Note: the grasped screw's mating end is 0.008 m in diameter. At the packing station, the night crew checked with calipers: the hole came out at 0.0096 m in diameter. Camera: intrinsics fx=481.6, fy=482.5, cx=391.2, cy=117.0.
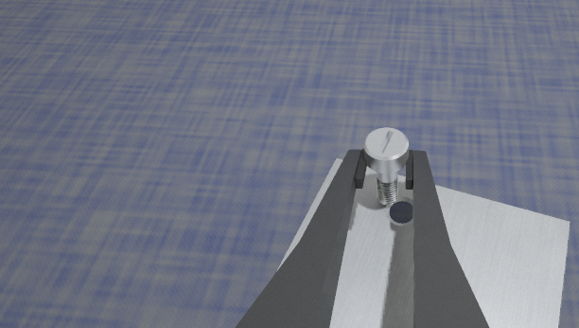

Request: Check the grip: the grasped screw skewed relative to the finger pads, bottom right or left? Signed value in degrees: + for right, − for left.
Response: 0
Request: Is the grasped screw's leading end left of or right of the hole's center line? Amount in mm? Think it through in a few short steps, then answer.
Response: Bottom at x=387, y=196, hole at x=402, y=210
Gap along the axis ≈ 1.7 mm
Pushed straight in, it lands at x=387, y=199
Its miss has a component of 14.0 px left
Scale that way ≈ 2.66 px/mm
Offset = 14.0 / 2.66 = 5.3 mm
So: Left, 5.3 mm
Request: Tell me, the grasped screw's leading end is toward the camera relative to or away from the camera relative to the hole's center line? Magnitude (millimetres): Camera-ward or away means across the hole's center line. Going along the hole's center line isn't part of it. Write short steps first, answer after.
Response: Bottom at x=387, y=196, hole at x=402, y=210
Gap along the axis ≈ 1.7 mm
Pushed straight in, it lands at x=387, y=199
Its miss has a component of 11.8 px away from the camera
Scale that way ≈ 2.29 px/mm
Offset = 11.8 / 2.29 = 5.2 mm
So: Away, 5.2 mm
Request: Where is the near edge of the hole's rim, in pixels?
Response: x=402, y=222
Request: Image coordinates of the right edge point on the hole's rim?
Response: x=414, y=210
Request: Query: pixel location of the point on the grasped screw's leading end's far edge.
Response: x=387, y=188
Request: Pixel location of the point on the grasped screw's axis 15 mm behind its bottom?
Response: x=386, y=170
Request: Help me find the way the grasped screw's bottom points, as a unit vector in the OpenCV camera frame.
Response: [0.01, 0.73, 0.69]
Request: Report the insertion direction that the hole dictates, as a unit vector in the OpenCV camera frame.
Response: [0.02, 0.68, 0.74]
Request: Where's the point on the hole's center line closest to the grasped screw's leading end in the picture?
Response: x=402, y=208
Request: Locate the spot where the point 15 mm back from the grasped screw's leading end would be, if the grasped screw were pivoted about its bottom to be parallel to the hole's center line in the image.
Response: x=386, y=173
